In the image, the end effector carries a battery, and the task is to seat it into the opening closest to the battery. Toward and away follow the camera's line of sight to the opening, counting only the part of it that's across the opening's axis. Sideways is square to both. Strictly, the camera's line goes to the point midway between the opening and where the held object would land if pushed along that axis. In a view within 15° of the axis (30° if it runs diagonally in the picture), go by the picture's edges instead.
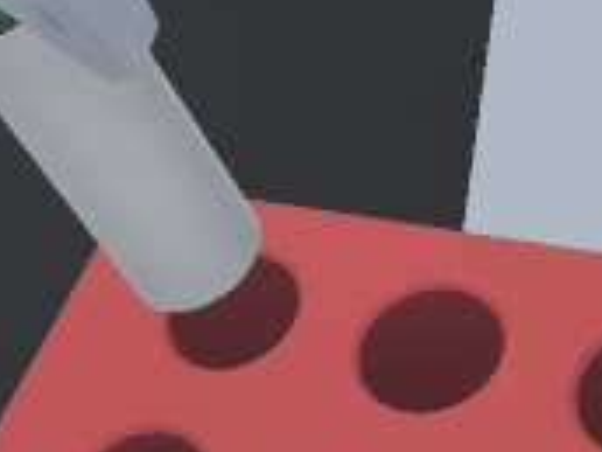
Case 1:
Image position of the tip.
(198, 257)
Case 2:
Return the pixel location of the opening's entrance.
(230, 307)
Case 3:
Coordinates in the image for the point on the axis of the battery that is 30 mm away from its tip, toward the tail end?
(86, 98)
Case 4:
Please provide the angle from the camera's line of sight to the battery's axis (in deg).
49 degrees
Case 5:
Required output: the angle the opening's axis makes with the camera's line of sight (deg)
42 degrees
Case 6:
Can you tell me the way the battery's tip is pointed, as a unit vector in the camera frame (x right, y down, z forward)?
[0.43, 0.58, 0.69]
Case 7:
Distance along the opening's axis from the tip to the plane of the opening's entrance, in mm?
14.8 mm
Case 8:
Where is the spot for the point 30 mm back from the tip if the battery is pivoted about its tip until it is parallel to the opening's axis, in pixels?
(108, 101)
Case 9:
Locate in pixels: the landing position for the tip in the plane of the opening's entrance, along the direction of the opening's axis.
(235, 322)
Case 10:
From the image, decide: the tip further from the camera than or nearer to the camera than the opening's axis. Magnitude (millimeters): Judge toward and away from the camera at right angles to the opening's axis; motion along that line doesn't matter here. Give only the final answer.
Nearer, 2.7 mm
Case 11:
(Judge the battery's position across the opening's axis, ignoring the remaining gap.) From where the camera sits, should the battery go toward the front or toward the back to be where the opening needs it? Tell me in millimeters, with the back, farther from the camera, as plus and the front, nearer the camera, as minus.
+2.7 mm
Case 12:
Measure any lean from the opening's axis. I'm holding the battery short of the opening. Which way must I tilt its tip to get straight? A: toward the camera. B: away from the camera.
B
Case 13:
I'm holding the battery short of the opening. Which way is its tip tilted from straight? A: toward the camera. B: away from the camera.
A
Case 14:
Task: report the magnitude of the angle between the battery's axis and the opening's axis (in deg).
6 degrees
